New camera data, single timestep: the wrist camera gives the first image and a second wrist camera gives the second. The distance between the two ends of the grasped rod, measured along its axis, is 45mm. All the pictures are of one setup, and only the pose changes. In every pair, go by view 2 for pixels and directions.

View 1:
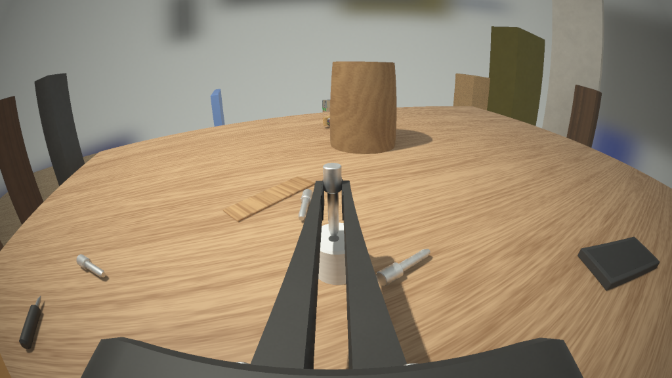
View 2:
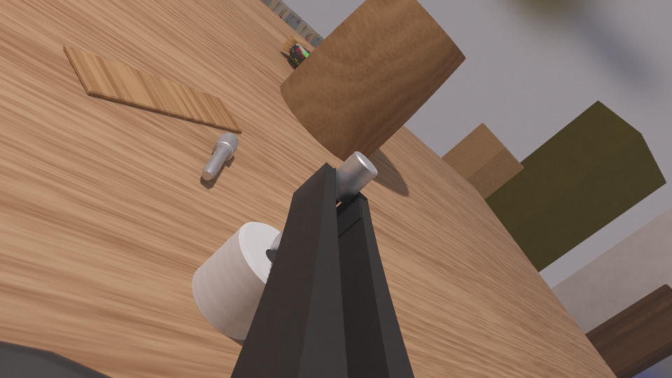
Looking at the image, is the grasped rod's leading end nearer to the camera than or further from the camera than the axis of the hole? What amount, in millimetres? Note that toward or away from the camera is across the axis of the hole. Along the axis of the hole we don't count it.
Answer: Further, 3.6 mm
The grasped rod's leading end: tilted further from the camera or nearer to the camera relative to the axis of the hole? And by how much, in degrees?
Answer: Nearer, 3 degrees
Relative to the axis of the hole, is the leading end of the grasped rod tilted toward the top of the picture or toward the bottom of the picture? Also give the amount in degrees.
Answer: Down, 1 degree
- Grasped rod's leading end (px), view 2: (275, 250)
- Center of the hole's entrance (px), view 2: (273, 257)

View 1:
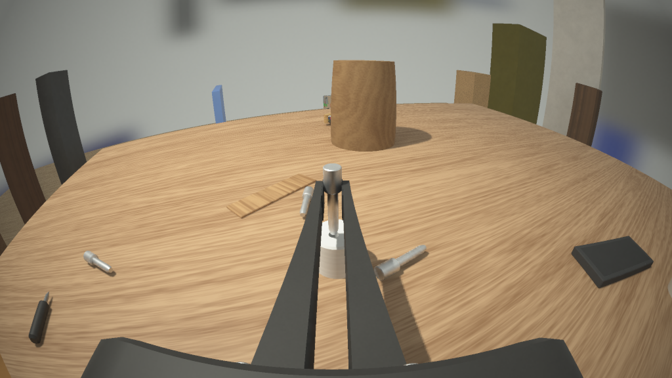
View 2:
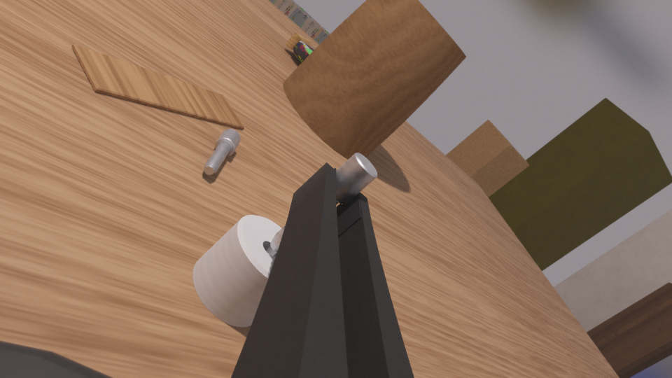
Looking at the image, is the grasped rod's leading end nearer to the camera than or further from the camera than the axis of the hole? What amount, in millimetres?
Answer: Nearer, 2.0 mm
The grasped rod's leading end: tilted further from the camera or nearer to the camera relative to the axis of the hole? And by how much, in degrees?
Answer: 0 degrees
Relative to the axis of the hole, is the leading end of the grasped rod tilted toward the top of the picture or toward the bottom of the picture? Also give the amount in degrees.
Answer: 0 degrees
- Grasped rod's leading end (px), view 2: (274, 247)
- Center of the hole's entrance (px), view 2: (270, 248)
